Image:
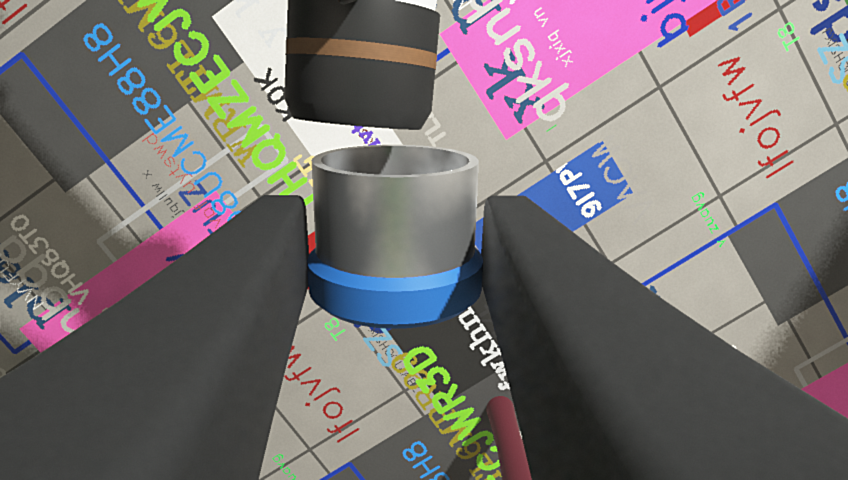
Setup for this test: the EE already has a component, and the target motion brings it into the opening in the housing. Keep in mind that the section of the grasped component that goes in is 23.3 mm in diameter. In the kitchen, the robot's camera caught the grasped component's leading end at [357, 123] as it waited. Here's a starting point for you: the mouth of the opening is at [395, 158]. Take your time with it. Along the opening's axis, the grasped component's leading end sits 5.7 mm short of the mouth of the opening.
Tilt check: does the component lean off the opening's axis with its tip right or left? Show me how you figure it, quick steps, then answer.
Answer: Tip at [357, 123]
10 mm back along its center line: [361, 58]
If it were straight, that would be at [356, 58]
The difference has a component of 5.3 px right
At about 6.45 px/mm, that's 5.3 / 6.45 = 0.8 mm
Its back end leans asin(0.8 / 10) = 5° that way, so its tip points left
=> left
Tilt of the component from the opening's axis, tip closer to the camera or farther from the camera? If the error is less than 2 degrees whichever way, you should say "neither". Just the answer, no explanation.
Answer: closer
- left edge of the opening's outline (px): [321, 158]
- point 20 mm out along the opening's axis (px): [395, 29]
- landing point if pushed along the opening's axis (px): [358, 158]
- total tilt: 7 degrees
